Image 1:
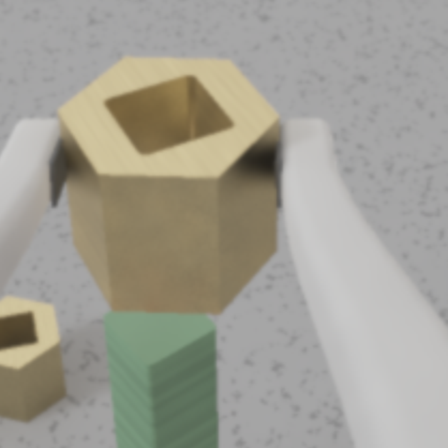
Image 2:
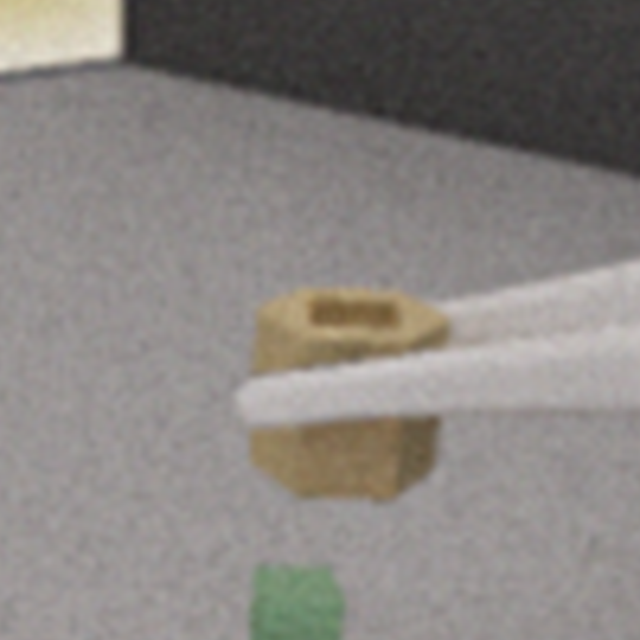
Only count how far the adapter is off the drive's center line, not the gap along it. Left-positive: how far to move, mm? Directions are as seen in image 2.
6 mm
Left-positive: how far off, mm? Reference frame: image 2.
-6 mm
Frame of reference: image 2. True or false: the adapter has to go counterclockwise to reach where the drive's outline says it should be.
True.
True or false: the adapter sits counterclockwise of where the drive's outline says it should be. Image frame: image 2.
False.
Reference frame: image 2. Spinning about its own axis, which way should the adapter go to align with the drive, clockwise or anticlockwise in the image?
It should go anticlockwise.
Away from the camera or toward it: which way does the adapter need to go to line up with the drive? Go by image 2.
toward
